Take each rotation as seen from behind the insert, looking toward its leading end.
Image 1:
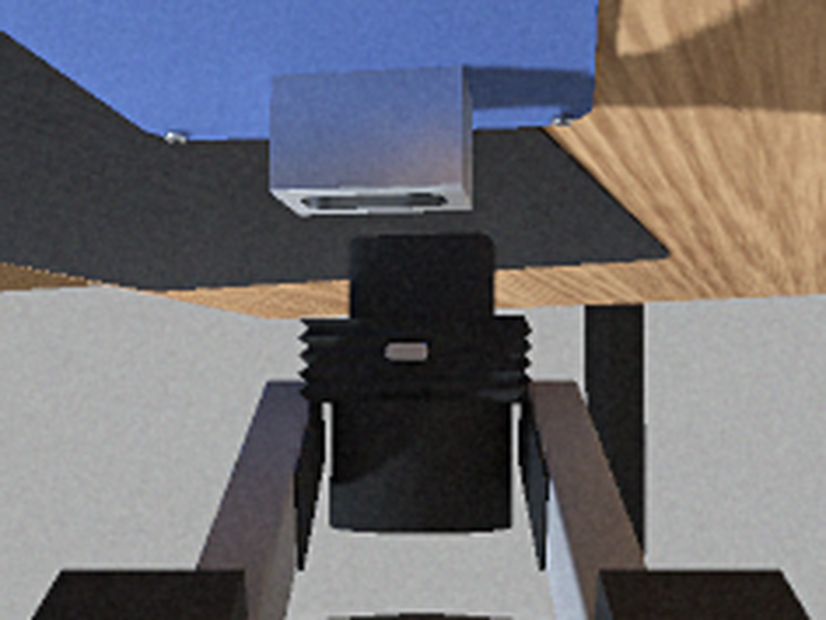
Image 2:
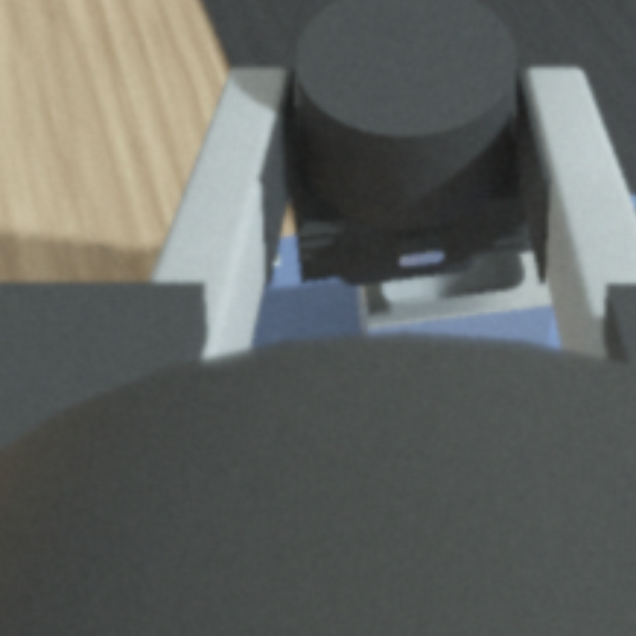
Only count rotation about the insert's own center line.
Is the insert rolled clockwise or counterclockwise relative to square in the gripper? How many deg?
counterclockwise, 9 degrees
